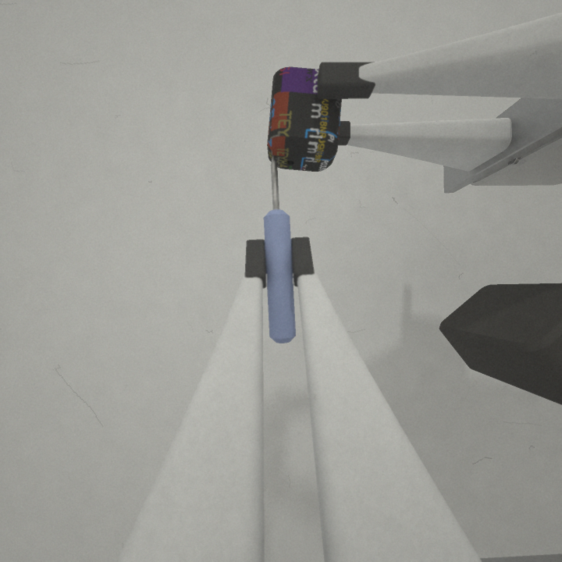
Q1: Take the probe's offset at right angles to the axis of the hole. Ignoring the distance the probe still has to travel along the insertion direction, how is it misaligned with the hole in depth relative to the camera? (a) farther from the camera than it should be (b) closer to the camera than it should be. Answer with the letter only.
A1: b
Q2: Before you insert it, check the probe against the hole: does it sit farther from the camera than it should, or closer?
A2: Closer
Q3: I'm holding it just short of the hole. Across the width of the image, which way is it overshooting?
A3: To the left.
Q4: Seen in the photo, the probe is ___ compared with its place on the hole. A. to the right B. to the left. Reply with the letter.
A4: B
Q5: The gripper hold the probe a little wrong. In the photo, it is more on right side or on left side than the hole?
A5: Left side
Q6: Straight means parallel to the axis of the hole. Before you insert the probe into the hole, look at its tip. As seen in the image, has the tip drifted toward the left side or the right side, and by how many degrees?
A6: The left side, 7.8 degrees
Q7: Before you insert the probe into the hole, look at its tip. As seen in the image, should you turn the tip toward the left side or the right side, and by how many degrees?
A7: The right side, 7.8 degrees
